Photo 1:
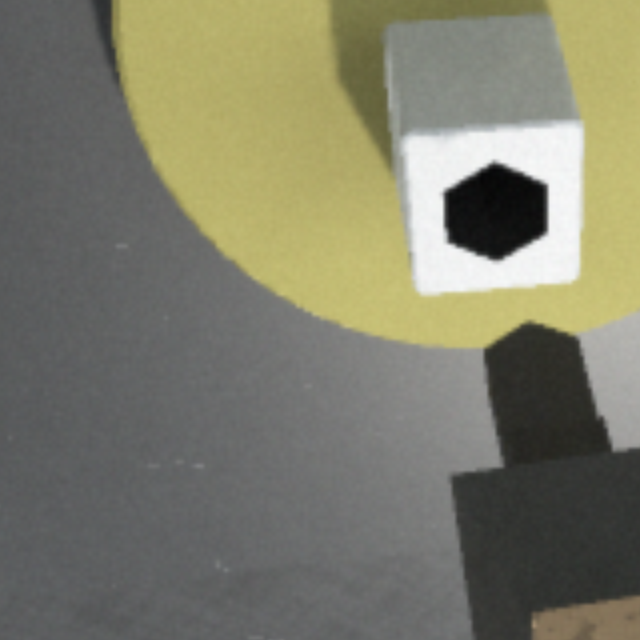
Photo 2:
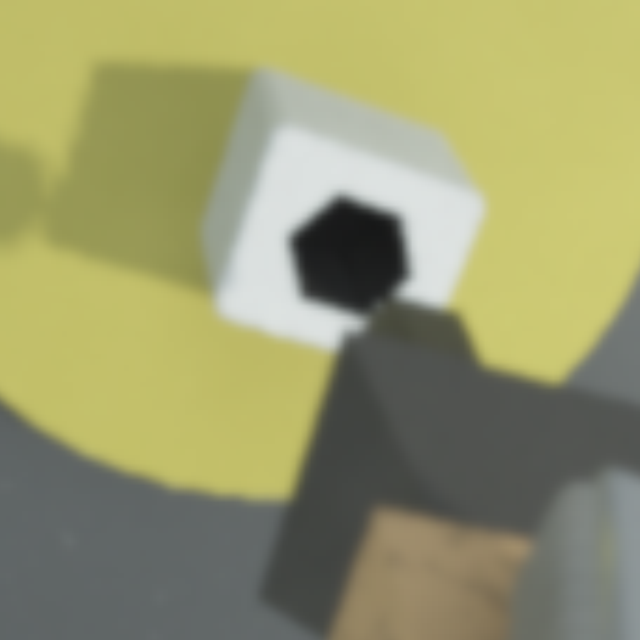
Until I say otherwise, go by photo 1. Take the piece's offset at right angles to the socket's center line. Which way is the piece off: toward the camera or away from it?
Away from the camera, 1.7 mm.
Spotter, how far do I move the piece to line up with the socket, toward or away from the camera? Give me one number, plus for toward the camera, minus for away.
+1.7 mm
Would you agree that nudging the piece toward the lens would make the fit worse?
No
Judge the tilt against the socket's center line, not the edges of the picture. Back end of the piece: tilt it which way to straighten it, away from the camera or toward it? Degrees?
Away from the camera, 2°
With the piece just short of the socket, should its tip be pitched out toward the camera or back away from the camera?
Out toward the camera
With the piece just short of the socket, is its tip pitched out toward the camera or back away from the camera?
Back away from the camera
